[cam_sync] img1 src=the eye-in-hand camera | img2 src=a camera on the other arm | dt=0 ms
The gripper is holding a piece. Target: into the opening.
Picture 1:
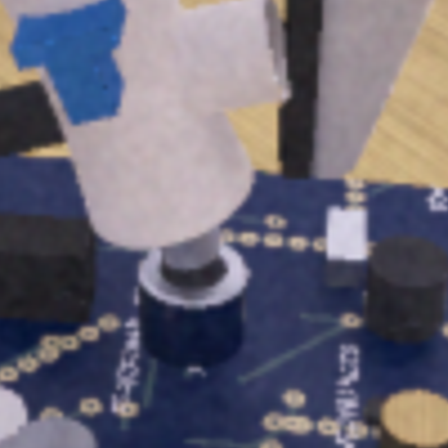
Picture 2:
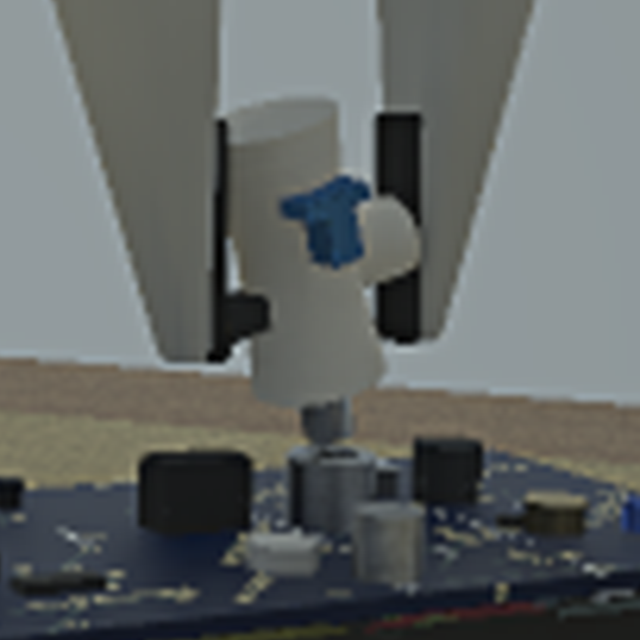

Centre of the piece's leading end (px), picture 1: (193, 249)
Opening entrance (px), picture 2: (331, 452)
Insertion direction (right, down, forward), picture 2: [-0.01, 0.99, 0.17]
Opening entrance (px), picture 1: (193, 267)
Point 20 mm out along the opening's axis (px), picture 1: (197, 73)
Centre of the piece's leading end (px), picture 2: (330, 435)
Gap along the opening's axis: 2 mm
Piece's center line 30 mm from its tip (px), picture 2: (278, 174)
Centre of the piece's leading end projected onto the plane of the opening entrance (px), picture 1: (193, 266)
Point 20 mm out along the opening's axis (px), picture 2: (339, 268)
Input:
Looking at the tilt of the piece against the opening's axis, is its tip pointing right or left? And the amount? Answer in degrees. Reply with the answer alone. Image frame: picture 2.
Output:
Right, 12°
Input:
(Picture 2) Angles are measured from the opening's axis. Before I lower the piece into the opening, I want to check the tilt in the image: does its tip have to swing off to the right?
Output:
No
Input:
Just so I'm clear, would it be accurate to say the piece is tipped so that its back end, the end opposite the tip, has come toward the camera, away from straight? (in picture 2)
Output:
Yes
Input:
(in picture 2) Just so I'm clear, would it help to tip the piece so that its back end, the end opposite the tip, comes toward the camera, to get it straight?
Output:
No
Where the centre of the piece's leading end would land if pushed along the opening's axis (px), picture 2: (329, 452)
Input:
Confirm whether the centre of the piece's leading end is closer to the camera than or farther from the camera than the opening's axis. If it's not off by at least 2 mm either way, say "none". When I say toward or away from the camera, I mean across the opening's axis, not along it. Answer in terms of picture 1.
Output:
none
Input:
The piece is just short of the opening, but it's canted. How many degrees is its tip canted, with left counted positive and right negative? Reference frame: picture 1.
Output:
-18°
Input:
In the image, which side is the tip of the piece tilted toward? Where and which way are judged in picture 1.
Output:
Right
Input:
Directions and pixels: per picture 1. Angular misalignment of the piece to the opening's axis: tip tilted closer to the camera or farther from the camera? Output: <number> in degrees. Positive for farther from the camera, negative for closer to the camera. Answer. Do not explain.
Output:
2
